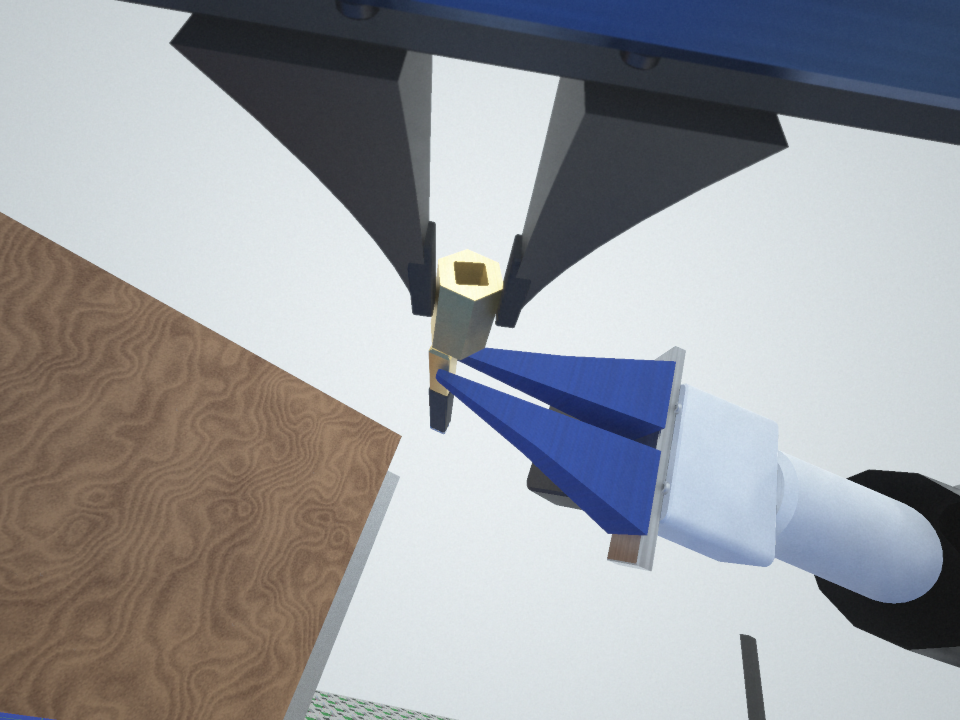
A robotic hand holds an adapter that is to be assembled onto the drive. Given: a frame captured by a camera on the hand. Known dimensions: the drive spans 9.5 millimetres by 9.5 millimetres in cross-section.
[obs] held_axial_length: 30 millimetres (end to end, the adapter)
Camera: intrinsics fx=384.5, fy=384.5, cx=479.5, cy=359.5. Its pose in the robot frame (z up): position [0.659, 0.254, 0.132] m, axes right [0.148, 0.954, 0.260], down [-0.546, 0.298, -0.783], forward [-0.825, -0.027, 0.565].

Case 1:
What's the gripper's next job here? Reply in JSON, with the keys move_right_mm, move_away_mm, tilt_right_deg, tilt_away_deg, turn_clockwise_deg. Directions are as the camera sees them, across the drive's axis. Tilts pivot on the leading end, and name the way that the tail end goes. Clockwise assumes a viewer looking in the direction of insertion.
{"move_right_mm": -4.7, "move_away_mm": 2.1, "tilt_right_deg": -4, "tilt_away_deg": -10, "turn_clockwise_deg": 28}

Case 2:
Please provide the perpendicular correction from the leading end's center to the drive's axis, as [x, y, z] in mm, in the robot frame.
[0.1, -5.1, 0.9]

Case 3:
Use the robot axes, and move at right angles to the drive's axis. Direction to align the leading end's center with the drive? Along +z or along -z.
+z

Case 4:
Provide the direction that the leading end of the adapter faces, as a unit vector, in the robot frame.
[-1.00, -0.02, -0.03]

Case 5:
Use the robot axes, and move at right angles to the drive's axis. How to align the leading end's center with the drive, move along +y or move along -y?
-y

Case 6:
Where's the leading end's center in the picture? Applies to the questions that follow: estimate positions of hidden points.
[457, 336]

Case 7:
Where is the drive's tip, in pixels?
[444, 345]

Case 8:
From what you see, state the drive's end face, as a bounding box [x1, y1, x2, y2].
[430, 333, 457, 357]

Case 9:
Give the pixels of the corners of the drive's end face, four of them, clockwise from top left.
[439, 333], [457, 340], [449, 357], [430, 349]

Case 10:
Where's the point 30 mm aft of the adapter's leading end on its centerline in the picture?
[470, 274]

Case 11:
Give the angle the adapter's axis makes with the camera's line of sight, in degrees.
39°

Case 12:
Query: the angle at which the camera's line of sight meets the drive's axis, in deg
27°

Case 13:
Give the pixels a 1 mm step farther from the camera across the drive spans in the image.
2.3

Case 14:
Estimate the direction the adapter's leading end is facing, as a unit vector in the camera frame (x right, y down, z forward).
[-0.18, 0.56, 0.81]

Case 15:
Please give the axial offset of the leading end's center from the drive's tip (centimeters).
1.22 cm

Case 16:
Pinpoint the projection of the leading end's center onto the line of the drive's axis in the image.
[444, 329]

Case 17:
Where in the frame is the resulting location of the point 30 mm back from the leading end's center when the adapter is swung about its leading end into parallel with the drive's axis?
[462, 287]
